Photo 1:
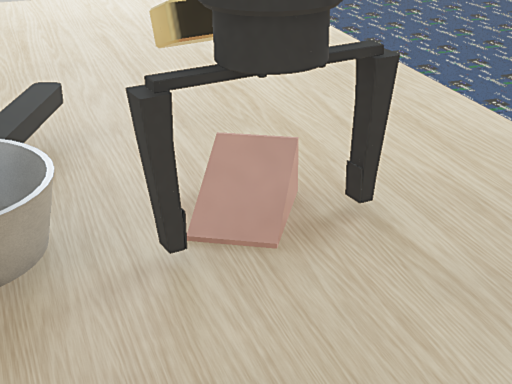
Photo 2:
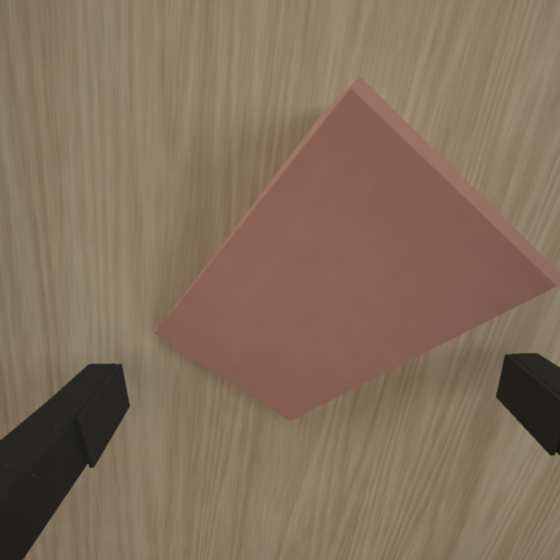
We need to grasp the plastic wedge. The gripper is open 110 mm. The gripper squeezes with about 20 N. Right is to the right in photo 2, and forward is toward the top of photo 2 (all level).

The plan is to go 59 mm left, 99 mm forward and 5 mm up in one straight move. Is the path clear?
No.
